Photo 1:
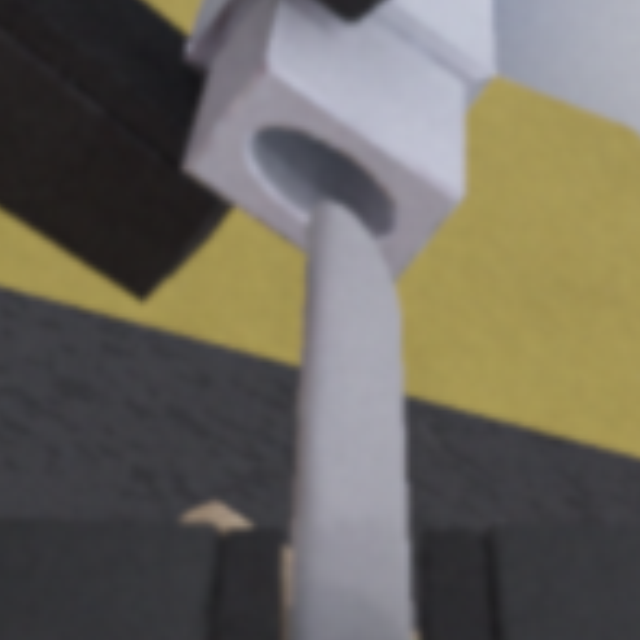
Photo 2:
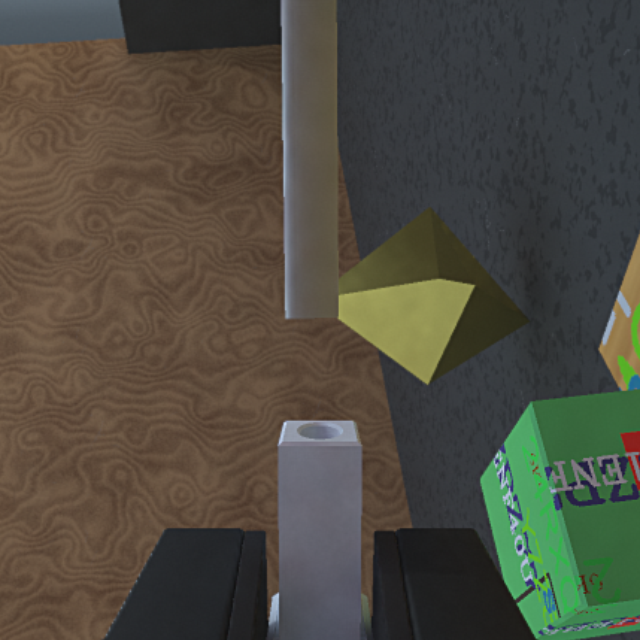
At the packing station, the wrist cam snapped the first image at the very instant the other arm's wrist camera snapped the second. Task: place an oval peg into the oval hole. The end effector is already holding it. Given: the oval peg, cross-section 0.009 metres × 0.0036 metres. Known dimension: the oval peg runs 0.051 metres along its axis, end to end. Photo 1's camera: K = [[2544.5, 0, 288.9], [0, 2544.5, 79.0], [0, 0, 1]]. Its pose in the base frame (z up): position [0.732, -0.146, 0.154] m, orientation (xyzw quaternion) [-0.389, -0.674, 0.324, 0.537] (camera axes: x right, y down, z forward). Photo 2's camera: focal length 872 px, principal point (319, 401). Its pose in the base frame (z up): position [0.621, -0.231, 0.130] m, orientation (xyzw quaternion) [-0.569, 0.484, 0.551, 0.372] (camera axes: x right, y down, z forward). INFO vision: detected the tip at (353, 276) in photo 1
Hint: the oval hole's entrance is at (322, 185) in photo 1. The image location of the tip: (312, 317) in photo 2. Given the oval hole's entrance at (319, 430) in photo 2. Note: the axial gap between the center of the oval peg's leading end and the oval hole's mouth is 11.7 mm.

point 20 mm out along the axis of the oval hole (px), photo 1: (303, 329)
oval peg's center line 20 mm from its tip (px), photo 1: (353, 456)
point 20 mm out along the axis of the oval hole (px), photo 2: (319, 237)
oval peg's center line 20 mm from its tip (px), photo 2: (310, 123)
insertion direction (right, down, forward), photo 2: [0.00, 0.99, 0.14]
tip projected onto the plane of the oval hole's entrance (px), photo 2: (313, 426)
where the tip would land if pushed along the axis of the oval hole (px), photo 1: (361, 196)
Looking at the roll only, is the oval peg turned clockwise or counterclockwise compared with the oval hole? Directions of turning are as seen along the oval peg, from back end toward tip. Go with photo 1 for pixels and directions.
clockwise
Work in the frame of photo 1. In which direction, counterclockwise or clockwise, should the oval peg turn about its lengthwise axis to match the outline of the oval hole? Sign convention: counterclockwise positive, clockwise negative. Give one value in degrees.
+32
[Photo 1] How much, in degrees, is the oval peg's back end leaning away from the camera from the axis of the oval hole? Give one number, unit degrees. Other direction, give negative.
+1
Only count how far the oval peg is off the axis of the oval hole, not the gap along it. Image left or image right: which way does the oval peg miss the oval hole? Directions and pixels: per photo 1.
Image right
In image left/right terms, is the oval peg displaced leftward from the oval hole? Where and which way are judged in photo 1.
No
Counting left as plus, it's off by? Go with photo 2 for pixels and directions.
0.7 mm
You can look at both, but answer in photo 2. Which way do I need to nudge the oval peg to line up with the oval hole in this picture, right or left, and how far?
Right, 0.7 mm
